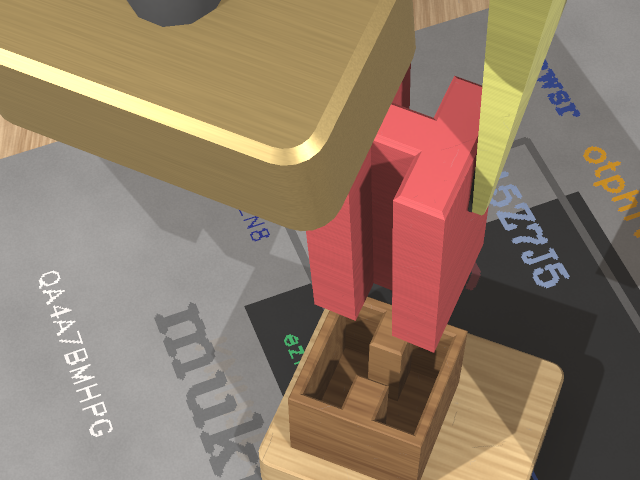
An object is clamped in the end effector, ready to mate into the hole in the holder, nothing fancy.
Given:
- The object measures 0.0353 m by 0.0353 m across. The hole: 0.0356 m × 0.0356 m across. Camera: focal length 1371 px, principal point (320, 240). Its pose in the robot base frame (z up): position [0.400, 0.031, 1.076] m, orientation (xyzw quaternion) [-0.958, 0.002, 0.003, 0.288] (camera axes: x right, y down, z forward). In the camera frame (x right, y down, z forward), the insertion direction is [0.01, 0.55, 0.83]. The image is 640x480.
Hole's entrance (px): (379, 363)
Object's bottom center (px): (399, 275)
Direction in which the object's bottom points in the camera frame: [0.04, 0.44, 0.90]
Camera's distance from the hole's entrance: 42.0 cm
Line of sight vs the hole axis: 28°
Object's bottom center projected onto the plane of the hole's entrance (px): (392, 358)
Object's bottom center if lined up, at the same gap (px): (384, 281)
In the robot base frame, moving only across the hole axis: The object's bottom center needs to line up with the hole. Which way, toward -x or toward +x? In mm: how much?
-x, 4.2 mm
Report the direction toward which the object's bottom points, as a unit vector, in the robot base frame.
[0.04, 0.12, -0.99]
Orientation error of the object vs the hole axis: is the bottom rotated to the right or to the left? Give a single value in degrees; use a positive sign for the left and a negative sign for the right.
-2
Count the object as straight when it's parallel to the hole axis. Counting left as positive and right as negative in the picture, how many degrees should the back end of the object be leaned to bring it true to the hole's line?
-2°
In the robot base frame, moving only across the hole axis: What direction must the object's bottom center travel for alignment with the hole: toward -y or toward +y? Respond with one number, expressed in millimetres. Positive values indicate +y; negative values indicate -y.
-1.8
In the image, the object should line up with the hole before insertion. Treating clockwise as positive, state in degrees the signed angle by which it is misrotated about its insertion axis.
+3°
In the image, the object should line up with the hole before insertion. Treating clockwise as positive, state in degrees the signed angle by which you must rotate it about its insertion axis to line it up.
-3°
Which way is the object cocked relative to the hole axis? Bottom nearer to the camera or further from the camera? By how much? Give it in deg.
Further, 7°
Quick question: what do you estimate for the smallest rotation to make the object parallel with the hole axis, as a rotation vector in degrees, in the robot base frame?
[-7, 2, 0]
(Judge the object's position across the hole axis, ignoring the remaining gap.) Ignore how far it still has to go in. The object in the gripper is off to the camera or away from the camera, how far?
Away from the camera, 2.2 mm.
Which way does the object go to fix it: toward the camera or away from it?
Toward the camera, 2.2 mm.
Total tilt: 8°
